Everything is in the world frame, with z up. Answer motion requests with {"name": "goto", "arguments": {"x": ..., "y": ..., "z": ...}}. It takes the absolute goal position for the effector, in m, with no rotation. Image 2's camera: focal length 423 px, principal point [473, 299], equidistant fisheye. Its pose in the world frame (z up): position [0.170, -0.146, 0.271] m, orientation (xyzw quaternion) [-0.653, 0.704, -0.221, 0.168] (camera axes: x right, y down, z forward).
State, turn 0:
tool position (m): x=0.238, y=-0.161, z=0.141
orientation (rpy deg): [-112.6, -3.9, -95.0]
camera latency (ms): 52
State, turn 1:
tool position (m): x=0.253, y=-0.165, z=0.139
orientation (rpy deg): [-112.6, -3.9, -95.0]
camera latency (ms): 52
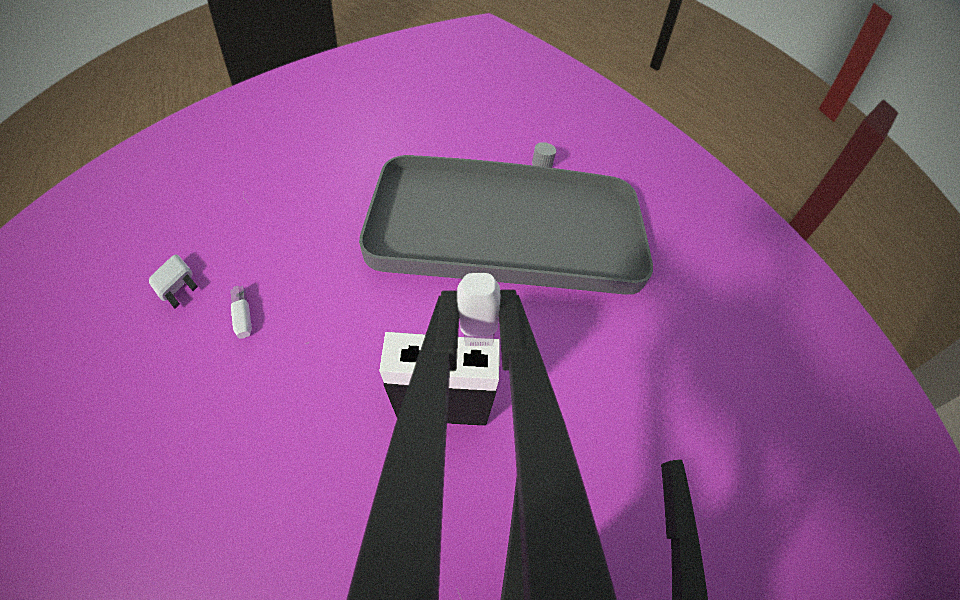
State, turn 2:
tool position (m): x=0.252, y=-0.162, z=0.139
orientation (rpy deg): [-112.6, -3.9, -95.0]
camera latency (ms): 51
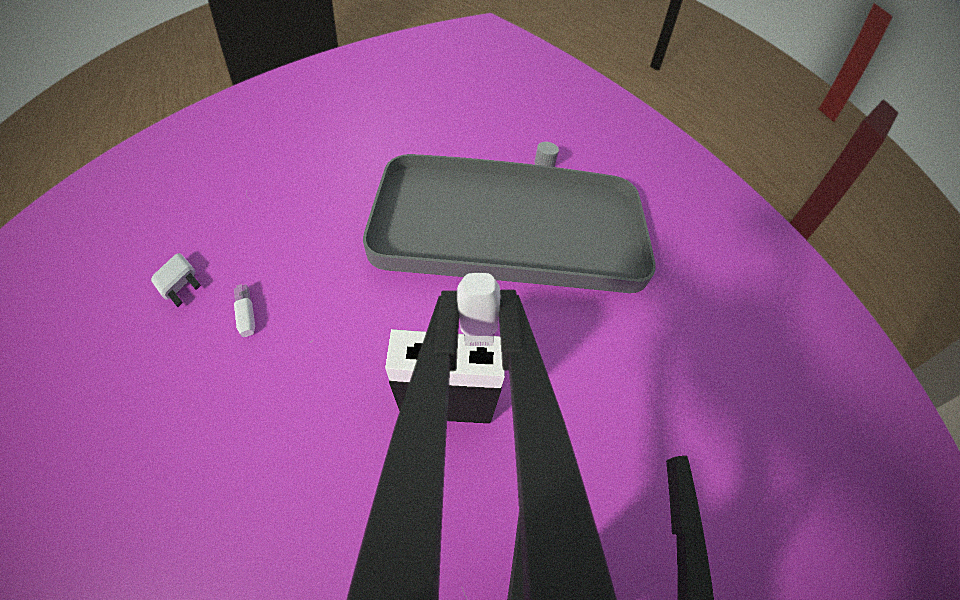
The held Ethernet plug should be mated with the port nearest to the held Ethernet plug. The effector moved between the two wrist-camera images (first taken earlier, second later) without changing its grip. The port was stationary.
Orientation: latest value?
[-112.6, -3.9, -95.0]

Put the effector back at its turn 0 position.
{"name": "goto", "arguments": {"x": 0.238, "y": -0.161, "z": 0.141}}

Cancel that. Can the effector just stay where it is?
{"name": "goto", "arguments": {"x": 0.252, "y": -0.162, "z": 0.139}}
